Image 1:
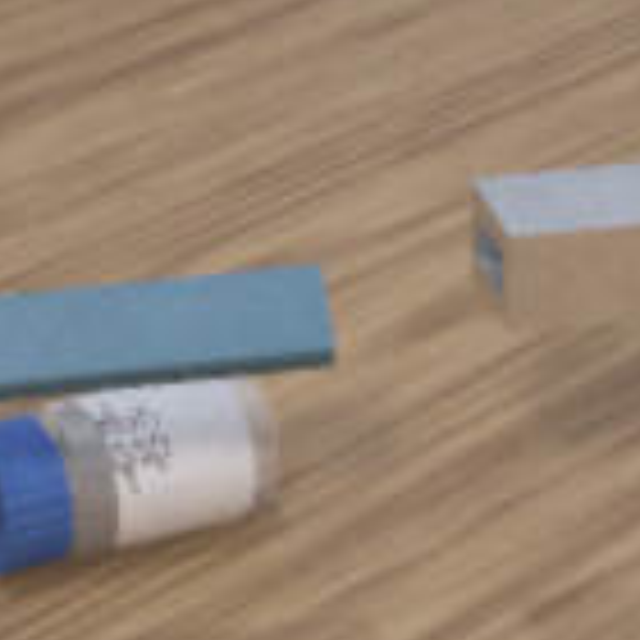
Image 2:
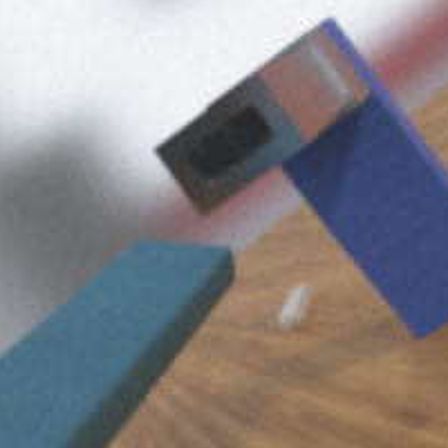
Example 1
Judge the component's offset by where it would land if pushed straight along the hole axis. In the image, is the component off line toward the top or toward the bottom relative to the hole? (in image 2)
Toward the bottom

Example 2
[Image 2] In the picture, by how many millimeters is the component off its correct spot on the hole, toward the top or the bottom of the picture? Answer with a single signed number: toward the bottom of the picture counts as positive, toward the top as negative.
+11.6 mm

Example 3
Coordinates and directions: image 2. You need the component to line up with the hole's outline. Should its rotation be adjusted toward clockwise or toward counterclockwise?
It should be adjusted toward counterclockwise.

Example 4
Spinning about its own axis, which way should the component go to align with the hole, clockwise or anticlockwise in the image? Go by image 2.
It should go anticlockwise.

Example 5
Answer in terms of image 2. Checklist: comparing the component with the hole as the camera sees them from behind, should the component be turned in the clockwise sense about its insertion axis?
No
